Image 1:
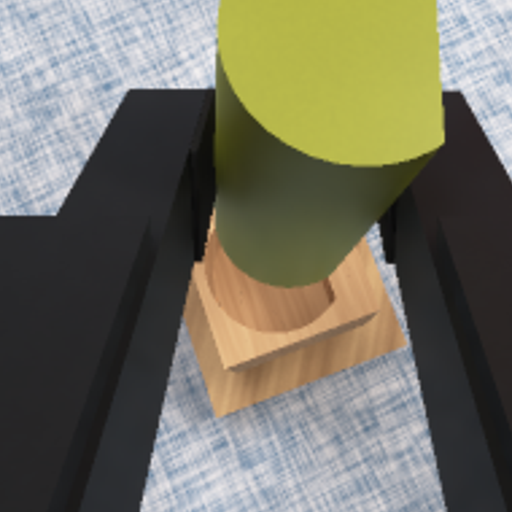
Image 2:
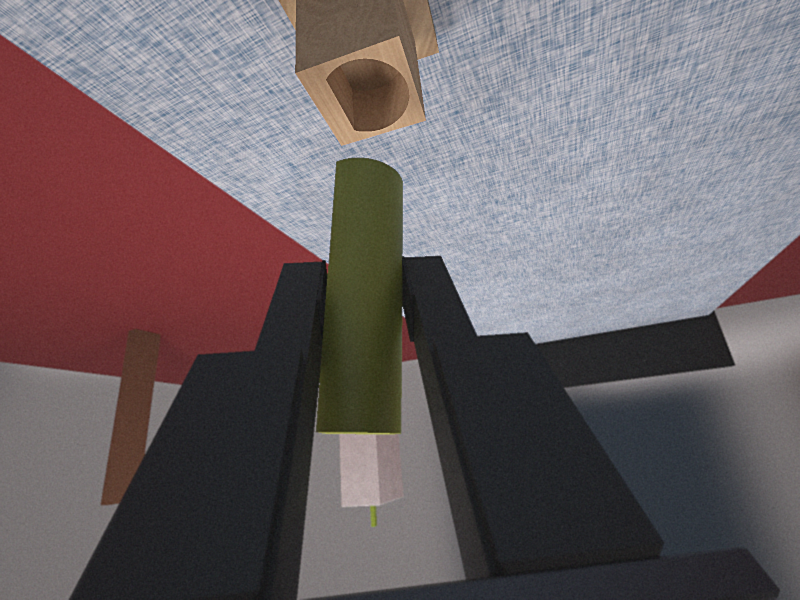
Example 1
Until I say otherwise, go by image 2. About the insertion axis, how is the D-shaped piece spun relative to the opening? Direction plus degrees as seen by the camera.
CW 20°

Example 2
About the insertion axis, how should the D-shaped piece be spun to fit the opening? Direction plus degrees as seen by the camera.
CCW 20°

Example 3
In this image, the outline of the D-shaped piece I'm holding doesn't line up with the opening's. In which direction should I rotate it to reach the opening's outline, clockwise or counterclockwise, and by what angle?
Counterclockwise, 20°.

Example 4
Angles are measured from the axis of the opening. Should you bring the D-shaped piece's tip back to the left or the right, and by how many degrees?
The left, 5°

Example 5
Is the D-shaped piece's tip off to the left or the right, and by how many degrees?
The right, 5°

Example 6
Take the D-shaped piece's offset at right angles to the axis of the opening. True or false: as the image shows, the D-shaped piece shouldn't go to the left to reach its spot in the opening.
True

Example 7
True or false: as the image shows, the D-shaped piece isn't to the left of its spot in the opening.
False

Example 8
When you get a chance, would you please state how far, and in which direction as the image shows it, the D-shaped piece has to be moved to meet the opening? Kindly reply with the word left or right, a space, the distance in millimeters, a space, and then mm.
right 4 mm

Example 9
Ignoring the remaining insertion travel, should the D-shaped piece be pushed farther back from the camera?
No.
